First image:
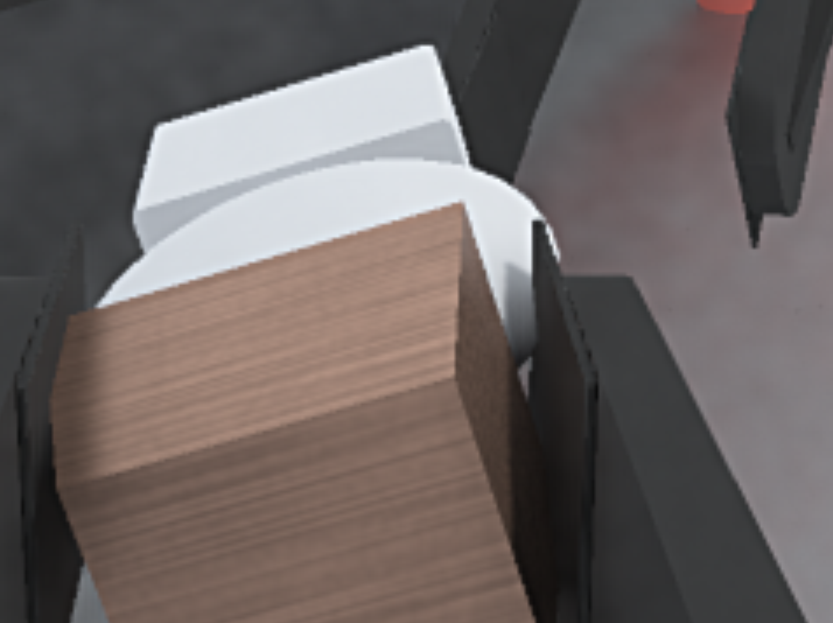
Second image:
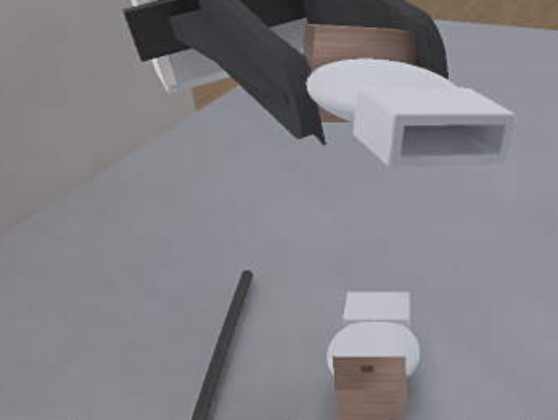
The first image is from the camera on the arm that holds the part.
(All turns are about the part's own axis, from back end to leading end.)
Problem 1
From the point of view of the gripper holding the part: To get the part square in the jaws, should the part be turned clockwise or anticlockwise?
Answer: clockwise
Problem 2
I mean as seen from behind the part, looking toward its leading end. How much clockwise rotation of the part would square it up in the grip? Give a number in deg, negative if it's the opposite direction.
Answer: 17
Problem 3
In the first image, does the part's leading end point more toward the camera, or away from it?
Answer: away
